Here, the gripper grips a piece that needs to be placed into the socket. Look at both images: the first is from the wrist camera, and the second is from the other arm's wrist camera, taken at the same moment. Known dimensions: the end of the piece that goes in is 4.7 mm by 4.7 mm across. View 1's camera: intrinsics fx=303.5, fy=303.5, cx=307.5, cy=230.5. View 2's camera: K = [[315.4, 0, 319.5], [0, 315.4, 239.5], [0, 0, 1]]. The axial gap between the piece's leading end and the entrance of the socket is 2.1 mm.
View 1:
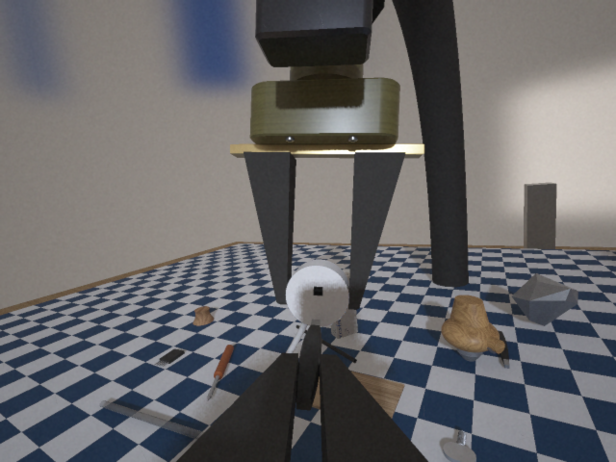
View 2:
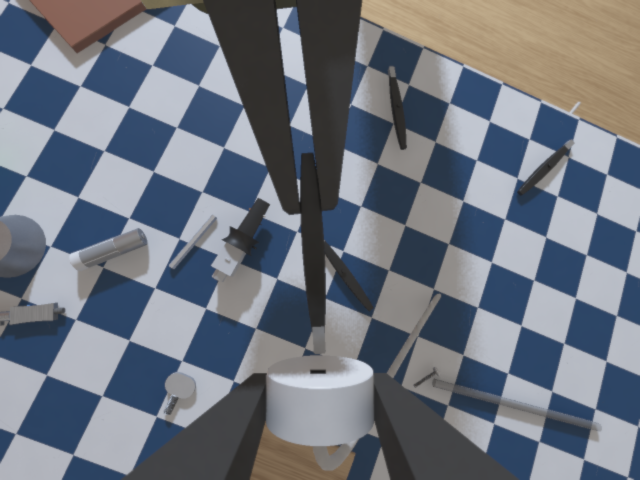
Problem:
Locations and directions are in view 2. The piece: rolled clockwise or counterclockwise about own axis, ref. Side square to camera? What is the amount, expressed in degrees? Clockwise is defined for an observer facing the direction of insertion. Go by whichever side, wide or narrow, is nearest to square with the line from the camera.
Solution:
Unclear from this view: somewhere between 25° clockwise and 15° counterclockwise. A closer look or another angle would help.
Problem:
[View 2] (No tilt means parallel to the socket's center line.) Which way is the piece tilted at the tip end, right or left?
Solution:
Right
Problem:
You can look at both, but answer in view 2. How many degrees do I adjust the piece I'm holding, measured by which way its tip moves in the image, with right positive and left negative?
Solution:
-4°
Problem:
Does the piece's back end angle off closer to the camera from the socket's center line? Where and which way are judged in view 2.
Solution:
yes
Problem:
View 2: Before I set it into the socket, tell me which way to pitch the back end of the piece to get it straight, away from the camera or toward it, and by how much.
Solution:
Away from the camera by 6°
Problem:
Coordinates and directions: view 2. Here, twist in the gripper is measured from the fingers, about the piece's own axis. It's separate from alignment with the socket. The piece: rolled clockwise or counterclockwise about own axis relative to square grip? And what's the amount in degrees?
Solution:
Unclear from this view: probably between 7° clockwise and 23° counterclockwise. I'd look again from closer, or from another side.
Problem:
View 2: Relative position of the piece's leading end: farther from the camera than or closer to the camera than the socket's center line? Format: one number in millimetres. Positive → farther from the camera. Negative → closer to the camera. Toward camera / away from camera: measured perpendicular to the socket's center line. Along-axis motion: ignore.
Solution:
+18
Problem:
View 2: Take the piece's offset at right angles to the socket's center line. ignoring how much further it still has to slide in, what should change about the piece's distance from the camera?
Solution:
make it closer
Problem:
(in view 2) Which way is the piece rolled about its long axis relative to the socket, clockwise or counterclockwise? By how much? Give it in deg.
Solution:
Hard to tell from this view: probably between 12° clockwise and 17° counterclockwise. A closer look or another angle would help.
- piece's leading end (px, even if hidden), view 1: (315, 322)
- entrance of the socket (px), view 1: (318, 291)
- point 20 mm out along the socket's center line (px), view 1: (313, 304)
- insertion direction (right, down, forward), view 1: [0.14, -0.13, 0.98]
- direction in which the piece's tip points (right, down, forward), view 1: [0.07, -0.02, 1.00]
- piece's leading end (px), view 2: (319, 352)
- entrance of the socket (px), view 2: (317, 371)
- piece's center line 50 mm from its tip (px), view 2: (311, 225)
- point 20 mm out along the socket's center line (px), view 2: (318, 311)
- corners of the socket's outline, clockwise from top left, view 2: (310, 369), (325, 369), (326, 374), (309, 374)
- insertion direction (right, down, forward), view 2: [0.00, 0.99, -0.11]
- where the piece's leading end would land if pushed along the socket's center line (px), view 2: (319, 357)
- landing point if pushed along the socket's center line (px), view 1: (316, 321)
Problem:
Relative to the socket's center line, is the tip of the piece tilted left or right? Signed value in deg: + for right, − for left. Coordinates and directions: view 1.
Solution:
-2
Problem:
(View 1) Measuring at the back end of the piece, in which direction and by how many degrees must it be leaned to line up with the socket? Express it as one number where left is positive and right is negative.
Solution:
+2°
